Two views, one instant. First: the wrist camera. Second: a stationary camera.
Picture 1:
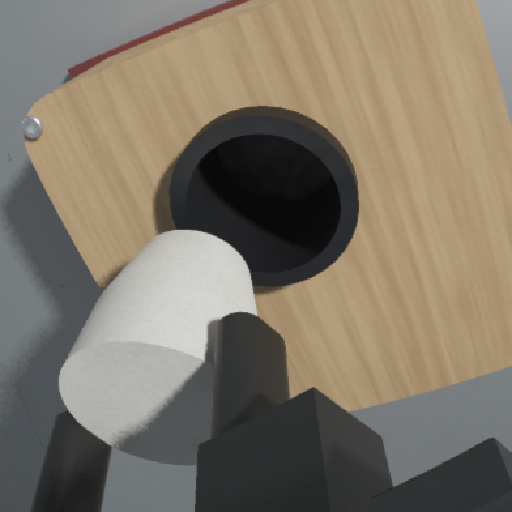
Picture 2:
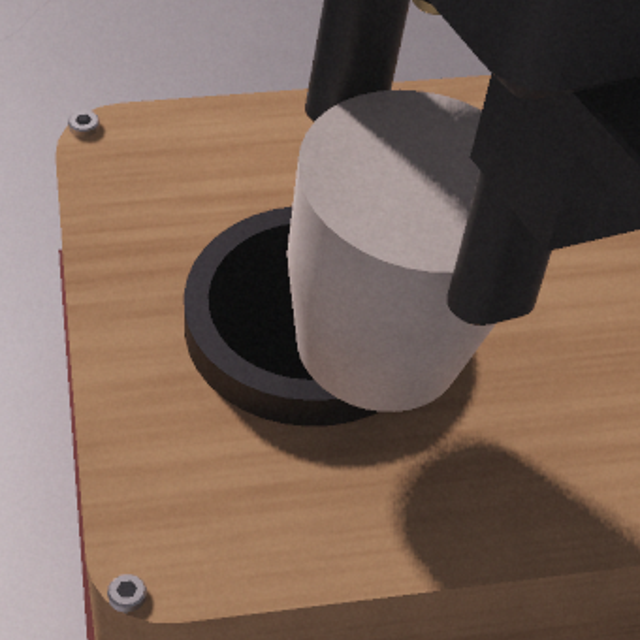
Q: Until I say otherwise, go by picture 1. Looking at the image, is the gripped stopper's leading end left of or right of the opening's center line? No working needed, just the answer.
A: Left
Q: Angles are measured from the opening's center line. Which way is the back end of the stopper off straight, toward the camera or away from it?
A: Away from the camera, by 5°.
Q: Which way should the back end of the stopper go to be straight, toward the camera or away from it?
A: Toward the camera, by 5°.
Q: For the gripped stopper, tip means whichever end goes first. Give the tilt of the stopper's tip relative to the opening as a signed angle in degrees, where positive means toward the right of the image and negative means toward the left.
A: -4°
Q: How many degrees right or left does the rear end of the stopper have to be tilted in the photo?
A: 4° left.
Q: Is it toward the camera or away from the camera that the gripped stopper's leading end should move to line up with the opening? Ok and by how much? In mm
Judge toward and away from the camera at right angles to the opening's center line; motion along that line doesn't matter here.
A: Toward, 17.1 mm
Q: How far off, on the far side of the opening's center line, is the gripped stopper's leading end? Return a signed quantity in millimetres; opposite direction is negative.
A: 17.1
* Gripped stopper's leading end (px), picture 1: (193, 277)
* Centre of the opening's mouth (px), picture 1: (262, 207)
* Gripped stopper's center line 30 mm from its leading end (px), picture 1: (164, 383)
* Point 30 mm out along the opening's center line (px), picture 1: (242, 286)
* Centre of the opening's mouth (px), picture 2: (312, 298)
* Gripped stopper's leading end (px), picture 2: (378, 345)
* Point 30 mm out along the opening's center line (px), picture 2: (318, 166)
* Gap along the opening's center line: 8.8 mm
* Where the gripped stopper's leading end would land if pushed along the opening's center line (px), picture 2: (375, 381)
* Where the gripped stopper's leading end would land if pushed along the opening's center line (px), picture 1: (201, 256)
